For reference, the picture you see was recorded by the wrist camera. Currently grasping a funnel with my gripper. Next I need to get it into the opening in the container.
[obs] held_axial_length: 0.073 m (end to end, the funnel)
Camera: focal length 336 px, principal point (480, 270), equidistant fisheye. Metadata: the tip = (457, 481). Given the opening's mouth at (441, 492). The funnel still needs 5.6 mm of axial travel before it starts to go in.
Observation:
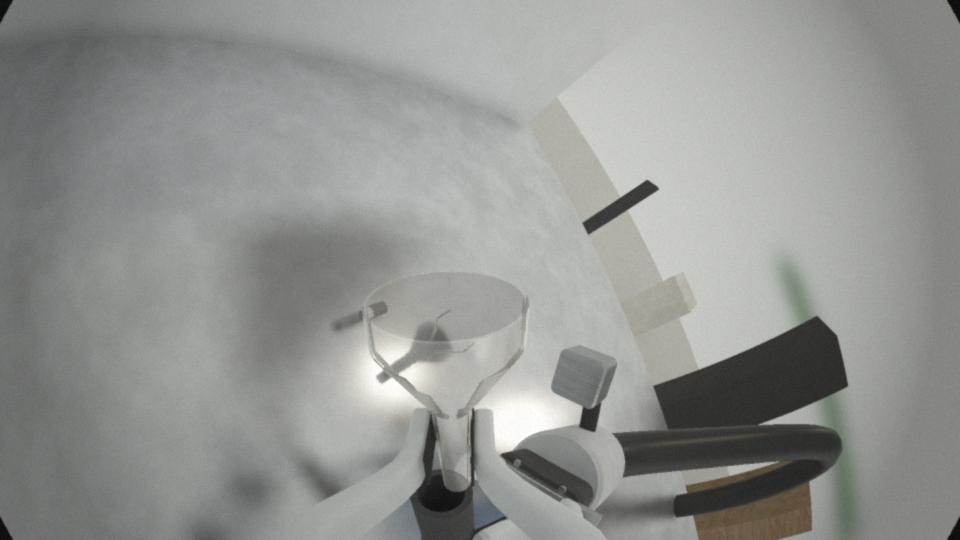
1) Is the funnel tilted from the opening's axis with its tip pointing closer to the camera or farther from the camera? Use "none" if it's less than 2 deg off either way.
none

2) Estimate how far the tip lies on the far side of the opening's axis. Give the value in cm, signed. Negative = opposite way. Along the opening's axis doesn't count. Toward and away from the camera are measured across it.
+0.1

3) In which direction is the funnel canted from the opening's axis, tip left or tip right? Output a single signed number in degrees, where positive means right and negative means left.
0

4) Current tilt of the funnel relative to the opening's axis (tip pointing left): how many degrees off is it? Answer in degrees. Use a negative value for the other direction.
0

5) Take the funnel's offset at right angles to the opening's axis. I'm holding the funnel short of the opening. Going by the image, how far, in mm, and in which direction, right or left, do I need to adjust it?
6 mm, left

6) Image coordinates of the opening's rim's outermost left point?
(417, 494)

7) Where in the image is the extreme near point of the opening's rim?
(443, 512)

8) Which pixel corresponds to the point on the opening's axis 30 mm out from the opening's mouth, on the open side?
(433, 442)

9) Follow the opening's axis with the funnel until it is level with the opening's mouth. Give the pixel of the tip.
(457, 489)
